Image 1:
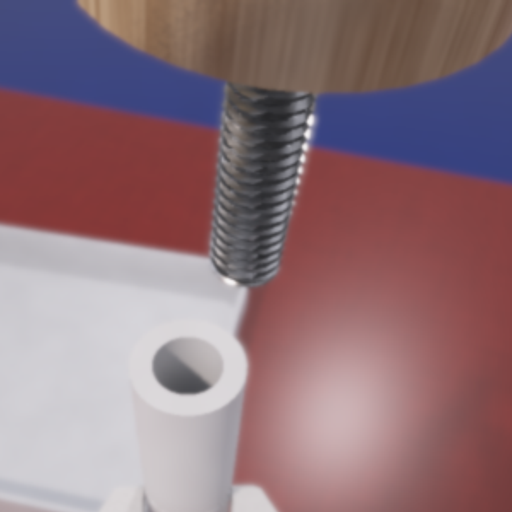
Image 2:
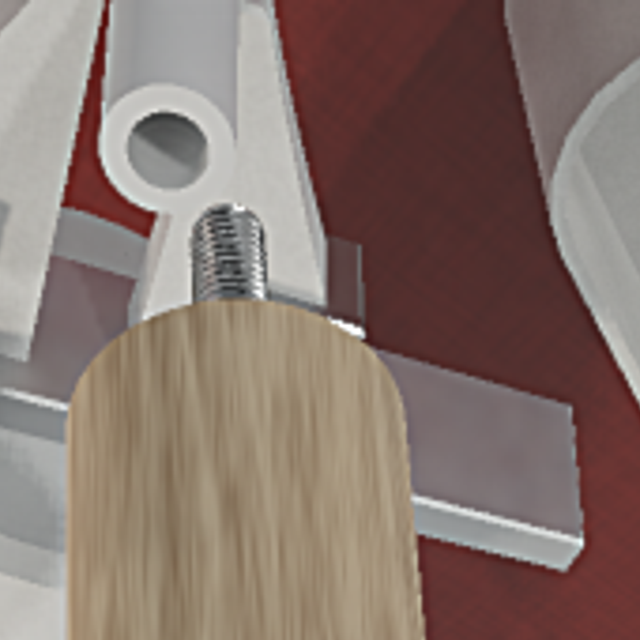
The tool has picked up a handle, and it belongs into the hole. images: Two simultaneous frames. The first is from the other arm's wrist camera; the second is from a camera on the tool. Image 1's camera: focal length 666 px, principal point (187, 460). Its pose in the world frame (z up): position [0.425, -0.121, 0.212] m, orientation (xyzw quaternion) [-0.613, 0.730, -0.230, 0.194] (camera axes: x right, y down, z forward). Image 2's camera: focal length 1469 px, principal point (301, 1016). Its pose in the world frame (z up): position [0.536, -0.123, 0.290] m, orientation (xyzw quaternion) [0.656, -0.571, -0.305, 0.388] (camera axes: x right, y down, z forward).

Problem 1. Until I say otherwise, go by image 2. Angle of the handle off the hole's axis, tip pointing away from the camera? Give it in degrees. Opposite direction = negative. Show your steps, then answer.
If it were straight, the handle would be seen about 38° from end-on
It's seen about 37° from end-on
Its back end leans 38 - 37 = 1° towards the camera, so its tip points away from the camera
=> 1
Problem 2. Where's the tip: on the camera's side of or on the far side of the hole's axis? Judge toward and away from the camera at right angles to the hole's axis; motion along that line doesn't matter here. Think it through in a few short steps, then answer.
Image 2: tip at (227, 235), hole at (168, 151)
Image 1: tip at (244, 263), hole at (187, 365)
Let g be the gap along the axis, d the offset away from image 2's camera, and s the offset to the right in image 2
s ≈ 5.0 mm
In image 2 it looks 5.2 mm out along the axis: 0.58 g + 0.82 d - 0.03 s = 5.2
In image 1 it looks 8.3 mm out along the axis: 0.59 g - 0.78 d + 0.19 s = 8.3
Solving: g = 10.9 mm, d = -1.2 mm
=> Camera's side
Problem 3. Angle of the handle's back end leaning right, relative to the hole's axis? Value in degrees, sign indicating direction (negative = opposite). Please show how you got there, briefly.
Tip at (227, 235)
30 mm back along its center line: (240, 527)
If it were straight, that would be at (221, 527)
The difference has a component of 18.9 px right
At about 14.15 px/mm, that's 18.9 / 14.15 = 1.3 mm
Its back end leans asin(1.3 / 30) = 2° that way, so its tip points left
=> 2
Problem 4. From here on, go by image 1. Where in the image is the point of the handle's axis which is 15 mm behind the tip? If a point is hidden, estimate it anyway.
(271, 84)
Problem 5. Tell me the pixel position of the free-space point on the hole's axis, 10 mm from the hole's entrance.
(187, 291)
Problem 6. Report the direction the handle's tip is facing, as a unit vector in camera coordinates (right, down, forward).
[-0.04, 0.49, 0.87]
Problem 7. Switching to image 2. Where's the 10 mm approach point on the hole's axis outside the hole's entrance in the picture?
(164, 235)
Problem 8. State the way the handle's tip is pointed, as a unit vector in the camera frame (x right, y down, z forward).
[-0.05, -0.91, 0.41]
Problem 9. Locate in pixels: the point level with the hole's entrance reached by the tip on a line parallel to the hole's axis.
(229, 144)
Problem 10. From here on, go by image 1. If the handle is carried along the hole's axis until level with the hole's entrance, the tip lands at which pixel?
(235, 346)
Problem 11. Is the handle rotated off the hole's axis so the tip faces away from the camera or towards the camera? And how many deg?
Towards, 1°
